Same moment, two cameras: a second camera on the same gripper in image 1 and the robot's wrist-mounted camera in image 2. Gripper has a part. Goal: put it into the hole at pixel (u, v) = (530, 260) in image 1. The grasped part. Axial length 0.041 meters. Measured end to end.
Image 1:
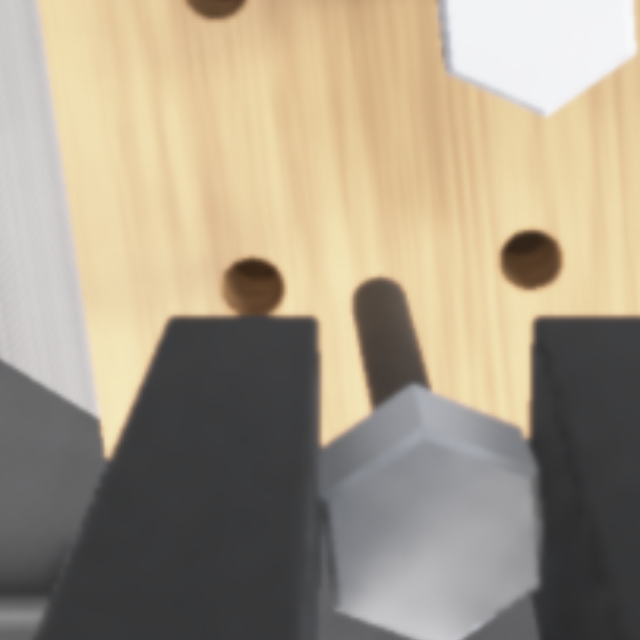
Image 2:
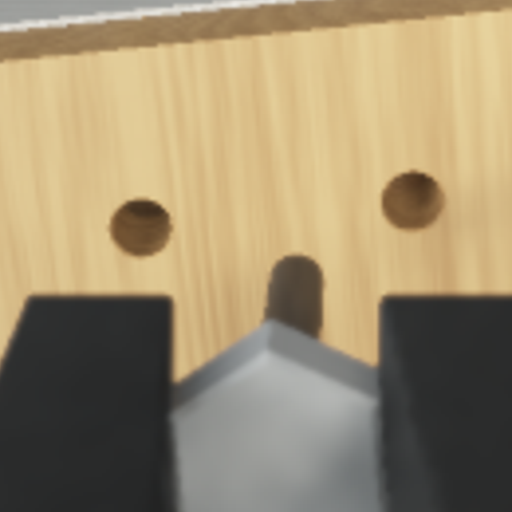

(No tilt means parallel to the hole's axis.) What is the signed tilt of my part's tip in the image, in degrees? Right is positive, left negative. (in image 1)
-3°

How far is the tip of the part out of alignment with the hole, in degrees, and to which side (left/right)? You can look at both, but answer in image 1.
3 degrees, left

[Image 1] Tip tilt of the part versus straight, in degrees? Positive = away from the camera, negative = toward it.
-4°

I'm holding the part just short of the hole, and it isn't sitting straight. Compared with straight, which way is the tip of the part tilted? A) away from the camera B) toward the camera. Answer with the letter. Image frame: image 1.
B

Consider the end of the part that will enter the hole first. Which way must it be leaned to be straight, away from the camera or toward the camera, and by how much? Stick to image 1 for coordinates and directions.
Away from the camera, 4°

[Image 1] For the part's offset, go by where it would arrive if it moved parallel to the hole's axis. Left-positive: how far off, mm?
12.5 mm

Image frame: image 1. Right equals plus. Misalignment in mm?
-12.5 mm

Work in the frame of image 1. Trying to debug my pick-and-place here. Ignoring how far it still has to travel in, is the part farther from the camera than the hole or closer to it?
Closer

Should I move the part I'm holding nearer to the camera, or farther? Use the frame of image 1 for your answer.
I should move it farther.

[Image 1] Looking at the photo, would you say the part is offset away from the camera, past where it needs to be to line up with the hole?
No
